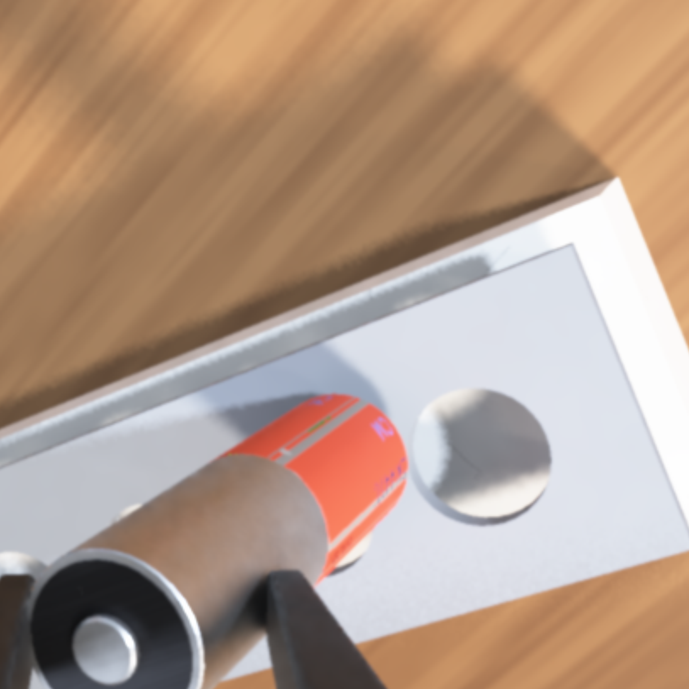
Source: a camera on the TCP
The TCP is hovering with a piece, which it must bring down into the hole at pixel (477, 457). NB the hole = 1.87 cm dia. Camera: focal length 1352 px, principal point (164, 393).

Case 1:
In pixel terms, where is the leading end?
(341, 460)
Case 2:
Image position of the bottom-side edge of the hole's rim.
(473, 525)
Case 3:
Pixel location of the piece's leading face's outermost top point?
(343, 393)
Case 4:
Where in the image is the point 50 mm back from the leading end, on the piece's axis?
(180, 590)
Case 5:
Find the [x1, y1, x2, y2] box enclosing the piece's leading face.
[276, 393, 408, 527]
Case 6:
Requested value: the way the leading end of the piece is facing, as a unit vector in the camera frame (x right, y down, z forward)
[0.43, -0.21, 0.87]
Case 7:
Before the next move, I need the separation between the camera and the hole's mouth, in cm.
18.2 cm
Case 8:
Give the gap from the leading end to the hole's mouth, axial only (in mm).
5 mm
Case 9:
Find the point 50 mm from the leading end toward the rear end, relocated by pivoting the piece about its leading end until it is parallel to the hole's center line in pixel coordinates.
(210, 596)
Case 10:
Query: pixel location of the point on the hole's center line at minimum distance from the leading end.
(470, 468)
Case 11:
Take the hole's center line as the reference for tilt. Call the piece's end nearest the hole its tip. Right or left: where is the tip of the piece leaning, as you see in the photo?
right
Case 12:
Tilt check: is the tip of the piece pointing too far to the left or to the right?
right
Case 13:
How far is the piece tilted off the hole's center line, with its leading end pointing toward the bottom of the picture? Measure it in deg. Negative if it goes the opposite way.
0
